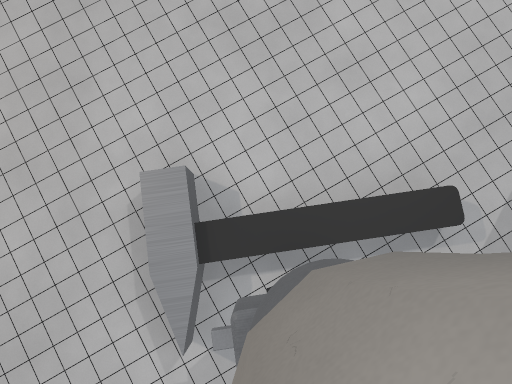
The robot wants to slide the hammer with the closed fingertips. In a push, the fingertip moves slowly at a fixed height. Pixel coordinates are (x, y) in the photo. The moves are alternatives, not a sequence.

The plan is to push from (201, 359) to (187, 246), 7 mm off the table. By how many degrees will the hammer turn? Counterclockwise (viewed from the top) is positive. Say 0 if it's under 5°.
-12

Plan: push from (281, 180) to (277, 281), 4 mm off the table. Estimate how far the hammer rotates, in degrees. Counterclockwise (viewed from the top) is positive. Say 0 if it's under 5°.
-42

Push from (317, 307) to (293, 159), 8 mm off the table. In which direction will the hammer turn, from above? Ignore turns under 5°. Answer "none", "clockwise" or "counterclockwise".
counterclockwise

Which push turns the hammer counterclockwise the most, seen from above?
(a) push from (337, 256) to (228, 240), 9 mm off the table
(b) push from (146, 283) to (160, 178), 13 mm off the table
(a)

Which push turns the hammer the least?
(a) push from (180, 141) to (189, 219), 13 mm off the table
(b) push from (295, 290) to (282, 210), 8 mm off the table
(a)

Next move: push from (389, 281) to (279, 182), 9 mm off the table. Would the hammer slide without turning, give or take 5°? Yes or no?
No
